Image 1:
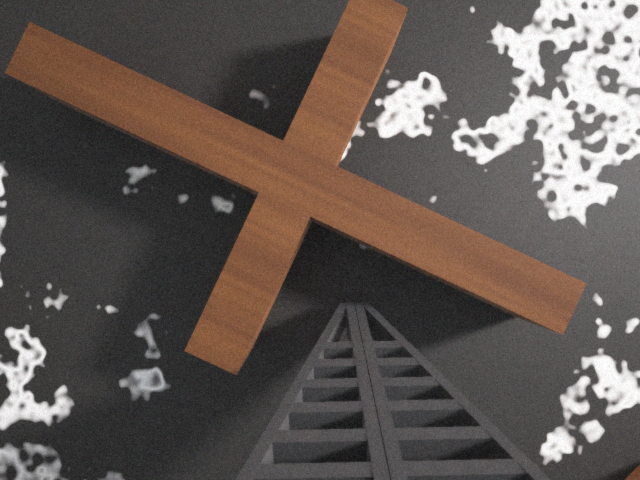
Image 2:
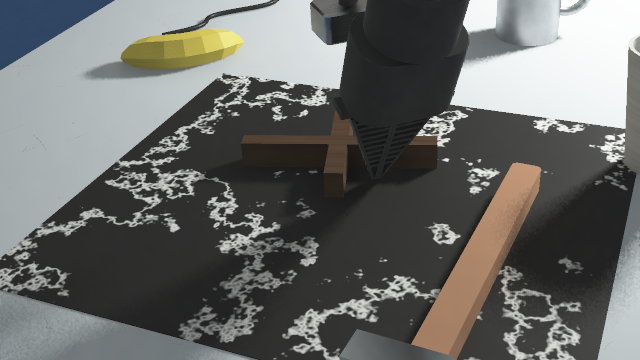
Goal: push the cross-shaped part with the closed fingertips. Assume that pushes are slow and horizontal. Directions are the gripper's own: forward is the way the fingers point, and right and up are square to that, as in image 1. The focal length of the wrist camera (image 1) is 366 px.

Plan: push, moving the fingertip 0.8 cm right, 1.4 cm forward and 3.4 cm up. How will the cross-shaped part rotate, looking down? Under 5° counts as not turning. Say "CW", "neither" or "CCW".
CCW
